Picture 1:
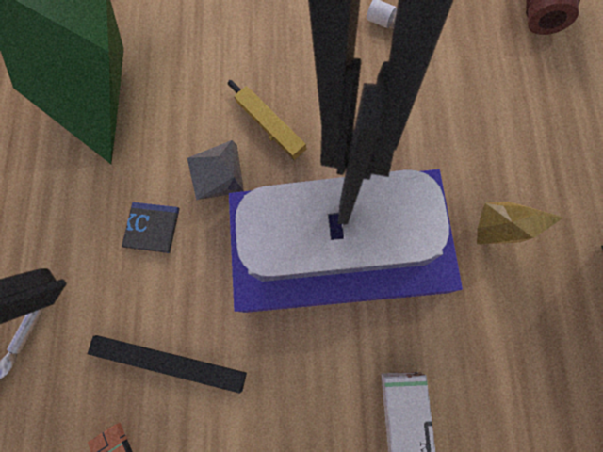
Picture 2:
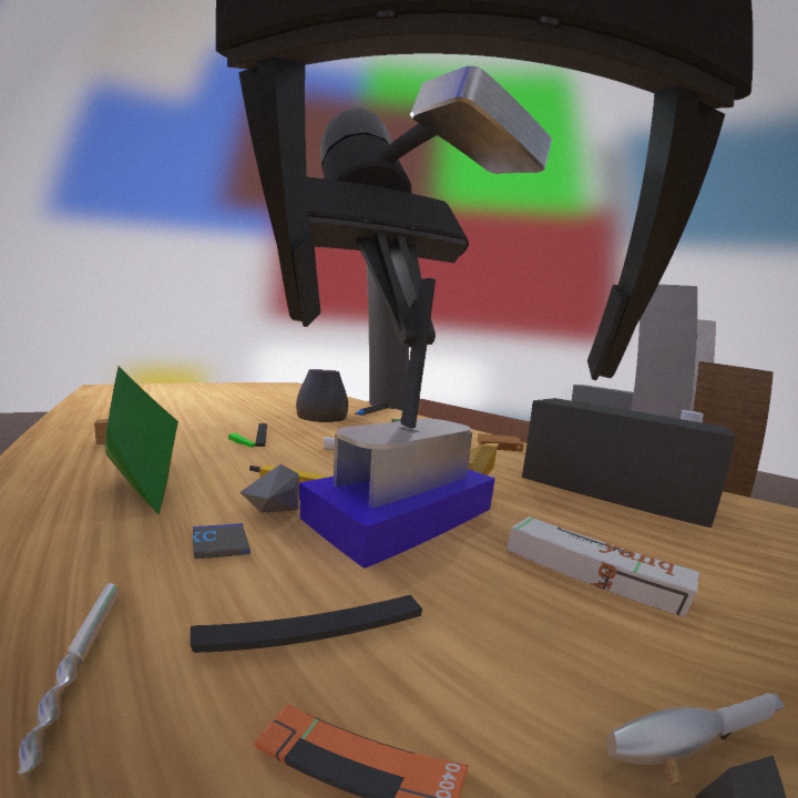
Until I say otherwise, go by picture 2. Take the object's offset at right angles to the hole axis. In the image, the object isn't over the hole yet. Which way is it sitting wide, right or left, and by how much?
Left, 1.0 mm
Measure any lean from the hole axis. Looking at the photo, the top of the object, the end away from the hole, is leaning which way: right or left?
right
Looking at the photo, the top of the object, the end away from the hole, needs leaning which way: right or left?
left
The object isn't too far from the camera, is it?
Yes, it is.
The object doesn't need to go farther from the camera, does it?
No, it doesn't.
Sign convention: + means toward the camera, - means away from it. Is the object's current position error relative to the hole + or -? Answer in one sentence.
The error is -.
